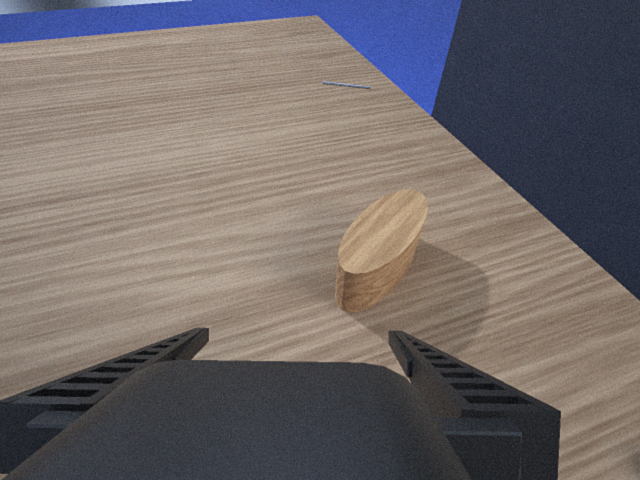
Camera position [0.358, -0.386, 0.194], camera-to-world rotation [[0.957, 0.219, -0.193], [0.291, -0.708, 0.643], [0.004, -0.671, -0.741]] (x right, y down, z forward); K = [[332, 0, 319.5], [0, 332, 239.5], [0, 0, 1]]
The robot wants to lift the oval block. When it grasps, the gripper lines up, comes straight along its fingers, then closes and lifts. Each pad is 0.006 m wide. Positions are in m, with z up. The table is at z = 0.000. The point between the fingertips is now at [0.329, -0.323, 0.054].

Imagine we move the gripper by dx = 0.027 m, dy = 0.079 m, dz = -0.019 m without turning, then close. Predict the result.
It's held firmly, and lifts cleanly.

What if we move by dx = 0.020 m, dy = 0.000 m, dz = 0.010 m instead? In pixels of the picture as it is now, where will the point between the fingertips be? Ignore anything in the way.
[343, 338]

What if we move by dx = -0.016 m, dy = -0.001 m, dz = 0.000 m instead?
[264, 328]

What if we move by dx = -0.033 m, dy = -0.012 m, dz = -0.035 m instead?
[235, 368]

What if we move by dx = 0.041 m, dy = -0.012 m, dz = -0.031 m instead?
[375, 410]

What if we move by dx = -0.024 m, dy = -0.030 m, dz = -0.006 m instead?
[222, 390]

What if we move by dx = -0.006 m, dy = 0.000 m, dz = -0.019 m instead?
[289, 350]

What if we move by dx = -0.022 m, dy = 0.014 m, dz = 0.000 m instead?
[267, 297]
